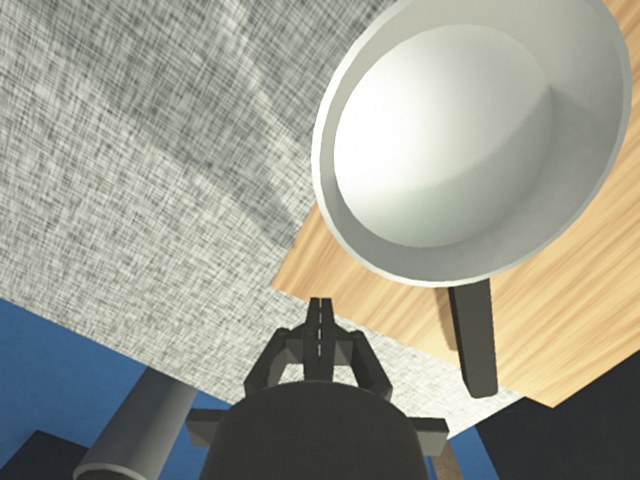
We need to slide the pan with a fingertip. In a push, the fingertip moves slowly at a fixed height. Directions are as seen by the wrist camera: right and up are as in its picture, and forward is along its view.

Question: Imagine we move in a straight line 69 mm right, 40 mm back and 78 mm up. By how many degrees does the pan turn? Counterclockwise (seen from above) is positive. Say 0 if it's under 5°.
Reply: 0
